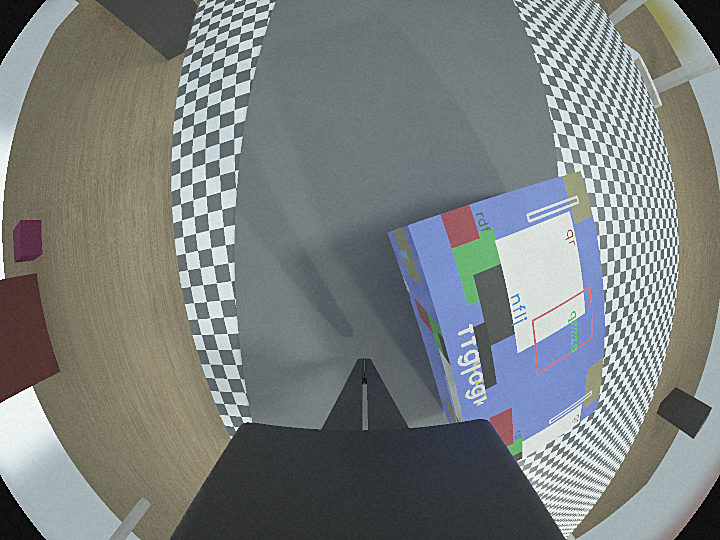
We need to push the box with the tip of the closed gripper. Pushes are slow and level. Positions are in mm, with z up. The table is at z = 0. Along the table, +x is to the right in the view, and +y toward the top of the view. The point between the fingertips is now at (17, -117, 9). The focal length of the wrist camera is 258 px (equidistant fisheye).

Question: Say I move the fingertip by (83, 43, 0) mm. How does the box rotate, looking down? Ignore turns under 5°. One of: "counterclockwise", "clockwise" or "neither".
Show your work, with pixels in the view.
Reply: The push goes from (364, 361) to (492, 292).
In the view, it goes mostly right.
The center of mass is at (507, 327). Projected to the push's height, it's at (487, 314).
The push's line passes above the center of mass.
Pushing right, above the center of mass, turns it clockwise.
Answer: clockwise

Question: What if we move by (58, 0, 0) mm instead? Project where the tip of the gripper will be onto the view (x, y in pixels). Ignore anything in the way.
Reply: (451, 357)
